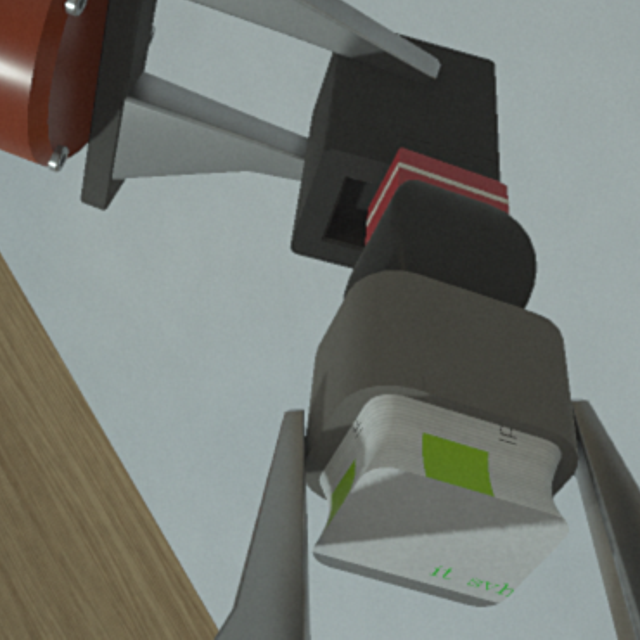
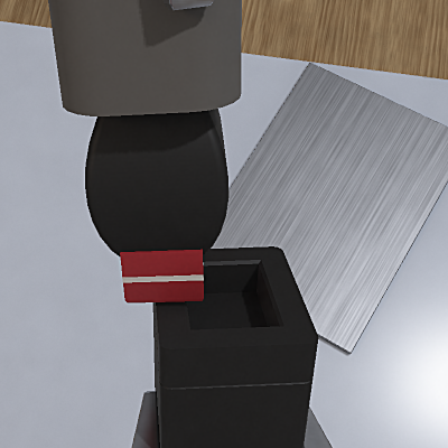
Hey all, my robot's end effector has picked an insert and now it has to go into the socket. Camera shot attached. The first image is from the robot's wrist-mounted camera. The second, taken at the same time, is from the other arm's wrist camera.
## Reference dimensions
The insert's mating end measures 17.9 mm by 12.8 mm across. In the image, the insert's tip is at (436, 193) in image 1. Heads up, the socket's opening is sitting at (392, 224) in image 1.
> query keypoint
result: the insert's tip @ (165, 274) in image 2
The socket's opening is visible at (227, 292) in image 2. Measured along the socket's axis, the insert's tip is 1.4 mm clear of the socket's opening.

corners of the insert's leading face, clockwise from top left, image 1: (401, 147), (503, 183), (469, 236), (372, 203)
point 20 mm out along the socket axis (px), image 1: (386, 315)
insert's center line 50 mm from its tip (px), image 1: (436, 453)
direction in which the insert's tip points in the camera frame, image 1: [0.09, -0.65, 0.75]
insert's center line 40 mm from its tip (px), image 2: (150, 36)
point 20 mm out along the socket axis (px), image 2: (232, 183)
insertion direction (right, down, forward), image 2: [0.02, 0.85, 0.52]
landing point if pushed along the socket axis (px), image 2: (166, 281)
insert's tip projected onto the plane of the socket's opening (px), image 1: (436, 187)
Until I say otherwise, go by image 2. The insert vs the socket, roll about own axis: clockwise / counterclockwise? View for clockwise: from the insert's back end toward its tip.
clockwise
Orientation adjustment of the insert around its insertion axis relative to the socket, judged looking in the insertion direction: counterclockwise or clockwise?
counterclockwise
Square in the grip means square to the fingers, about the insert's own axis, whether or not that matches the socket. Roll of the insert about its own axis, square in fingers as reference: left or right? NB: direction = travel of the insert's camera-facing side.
left
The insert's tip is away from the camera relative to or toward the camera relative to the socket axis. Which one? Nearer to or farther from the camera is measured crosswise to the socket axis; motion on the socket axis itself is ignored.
away
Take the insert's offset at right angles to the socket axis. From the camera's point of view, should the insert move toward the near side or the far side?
Toward the near side.
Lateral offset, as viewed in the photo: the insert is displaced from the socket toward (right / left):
Left
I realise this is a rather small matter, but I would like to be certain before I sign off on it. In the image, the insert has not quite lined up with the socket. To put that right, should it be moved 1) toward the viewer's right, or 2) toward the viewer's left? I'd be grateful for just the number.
1
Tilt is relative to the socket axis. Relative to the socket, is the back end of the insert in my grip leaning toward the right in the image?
No
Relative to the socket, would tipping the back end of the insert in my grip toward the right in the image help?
Yes
